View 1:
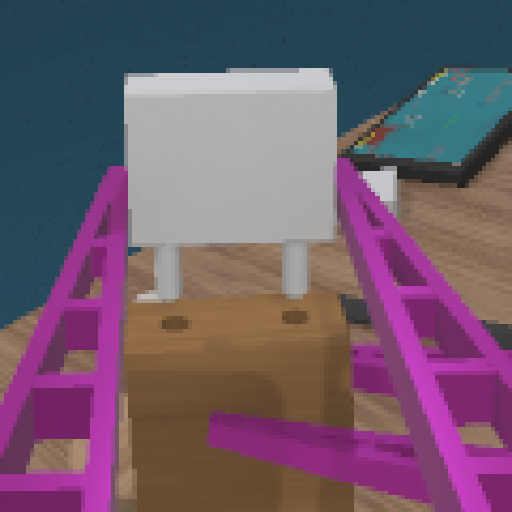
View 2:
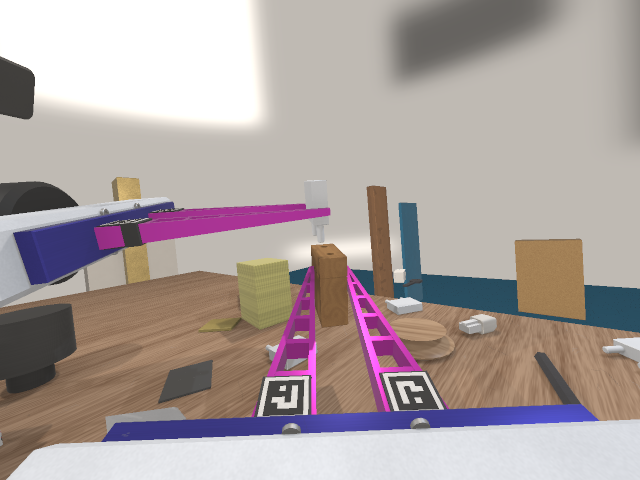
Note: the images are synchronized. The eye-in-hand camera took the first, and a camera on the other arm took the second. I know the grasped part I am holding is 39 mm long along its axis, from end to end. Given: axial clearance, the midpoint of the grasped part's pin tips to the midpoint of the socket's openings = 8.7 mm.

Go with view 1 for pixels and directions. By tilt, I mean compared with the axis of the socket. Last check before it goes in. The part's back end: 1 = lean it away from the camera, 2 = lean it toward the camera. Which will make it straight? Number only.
1
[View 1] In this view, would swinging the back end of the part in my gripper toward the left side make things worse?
No
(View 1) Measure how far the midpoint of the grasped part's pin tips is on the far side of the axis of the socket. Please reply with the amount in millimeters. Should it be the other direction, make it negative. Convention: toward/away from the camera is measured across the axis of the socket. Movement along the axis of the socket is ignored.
-5.9
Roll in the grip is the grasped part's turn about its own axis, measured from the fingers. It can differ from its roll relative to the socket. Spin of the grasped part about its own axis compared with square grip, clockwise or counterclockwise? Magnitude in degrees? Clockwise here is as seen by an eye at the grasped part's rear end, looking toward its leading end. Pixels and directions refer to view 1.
Clockwise, 0.8°
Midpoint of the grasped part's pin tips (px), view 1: [231, 294]
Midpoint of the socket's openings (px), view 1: [235, 320]
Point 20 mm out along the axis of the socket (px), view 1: [229, 219]
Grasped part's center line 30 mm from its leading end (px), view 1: [229, 134]
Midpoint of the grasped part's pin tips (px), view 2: [318, 238]
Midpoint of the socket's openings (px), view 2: [327, 250]
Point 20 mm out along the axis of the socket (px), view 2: [326, 221]
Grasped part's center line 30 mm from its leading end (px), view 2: [315, 194]
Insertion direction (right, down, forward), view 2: [0.04, 0.98, 0.18]
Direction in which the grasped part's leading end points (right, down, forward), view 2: [0.07, 0.97, 0.22]
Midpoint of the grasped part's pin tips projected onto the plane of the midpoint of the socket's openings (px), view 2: [318, 250]
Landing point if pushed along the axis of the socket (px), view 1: [234, 338]
